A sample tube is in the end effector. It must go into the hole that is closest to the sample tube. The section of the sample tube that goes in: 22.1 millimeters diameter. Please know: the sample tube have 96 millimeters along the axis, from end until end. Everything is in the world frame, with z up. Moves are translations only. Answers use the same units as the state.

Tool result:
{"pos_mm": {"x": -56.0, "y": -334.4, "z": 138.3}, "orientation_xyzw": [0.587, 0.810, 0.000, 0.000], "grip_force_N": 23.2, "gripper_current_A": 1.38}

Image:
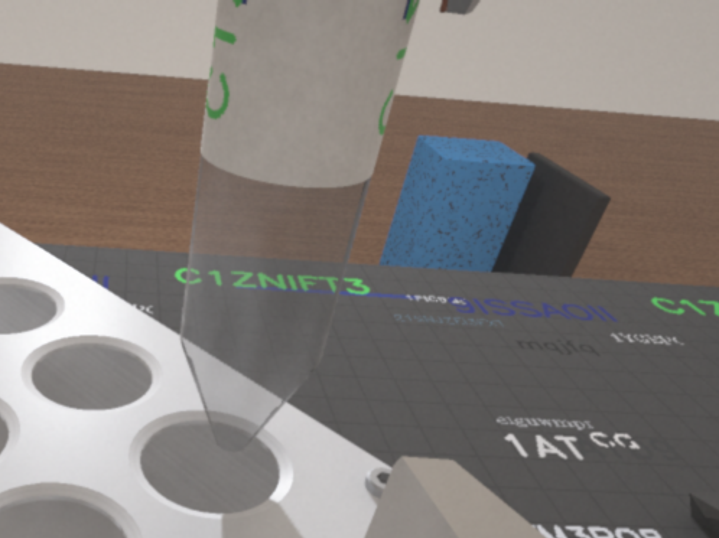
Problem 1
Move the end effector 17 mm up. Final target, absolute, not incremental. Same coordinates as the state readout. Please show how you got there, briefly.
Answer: Now at {"x": -56.0, "y": -334.4, "z": 138.3}
Move by {"x": 0.0, "y": 0.0, "z": 17.0}
x: -56.0 + 0.0 = -56.0
y: -334.4 + 0.0 = -334.4
z: 138.3 + 17.0 = 155.3
Answer: {"x": -56.0, "y": -334.4, "z": 155.3}

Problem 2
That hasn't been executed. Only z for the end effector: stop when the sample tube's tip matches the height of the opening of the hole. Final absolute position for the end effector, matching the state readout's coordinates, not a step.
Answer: {"x": -56.0, "y": -334.4, "z": 136.4}
